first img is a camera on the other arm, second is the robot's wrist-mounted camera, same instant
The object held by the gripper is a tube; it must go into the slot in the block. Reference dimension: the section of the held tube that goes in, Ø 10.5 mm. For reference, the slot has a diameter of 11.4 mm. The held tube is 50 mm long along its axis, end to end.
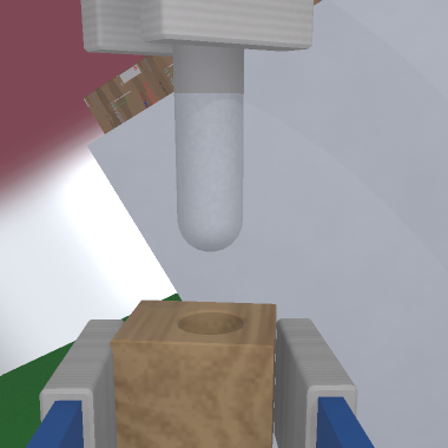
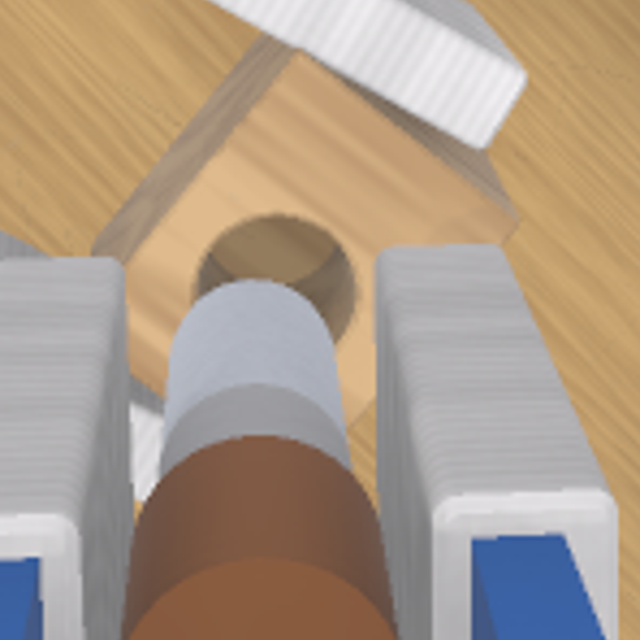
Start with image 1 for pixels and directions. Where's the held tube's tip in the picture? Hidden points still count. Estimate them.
(210, 250)
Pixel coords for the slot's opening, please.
(211, 321)
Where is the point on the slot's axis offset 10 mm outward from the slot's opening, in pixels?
(210, 265)
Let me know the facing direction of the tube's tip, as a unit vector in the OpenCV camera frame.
[0.00, 0.96, 0.28]
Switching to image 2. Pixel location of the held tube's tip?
(252, 338)
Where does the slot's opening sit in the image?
(276, 295)
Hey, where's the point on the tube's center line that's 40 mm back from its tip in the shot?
(258, 600)
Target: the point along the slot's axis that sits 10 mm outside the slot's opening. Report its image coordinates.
(279, 339)
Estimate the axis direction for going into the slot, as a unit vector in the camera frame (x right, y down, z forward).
[-0.09, -0.18, 0.98]
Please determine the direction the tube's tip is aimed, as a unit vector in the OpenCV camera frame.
[-0.09, -0.18, 0.98]
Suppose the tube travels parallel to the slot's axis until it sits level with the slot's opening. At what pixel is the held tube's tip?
(250, 281)
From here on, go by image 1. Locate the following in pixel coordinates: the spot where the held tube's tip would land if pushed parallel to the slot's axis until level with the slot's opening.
(211, 325)
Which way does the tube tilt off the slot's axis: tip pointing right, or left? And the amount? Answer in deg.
0°
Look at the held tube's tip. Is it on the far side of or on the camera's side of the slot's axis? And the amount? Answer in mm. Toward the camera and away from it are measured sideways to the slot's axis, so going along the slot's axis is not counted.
Camera's side, 2.1 mm
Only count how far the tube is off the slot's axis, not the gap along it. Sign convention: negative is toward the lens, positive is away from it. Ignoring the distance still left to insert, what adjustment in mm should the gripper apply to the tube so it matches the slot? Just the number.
2.1
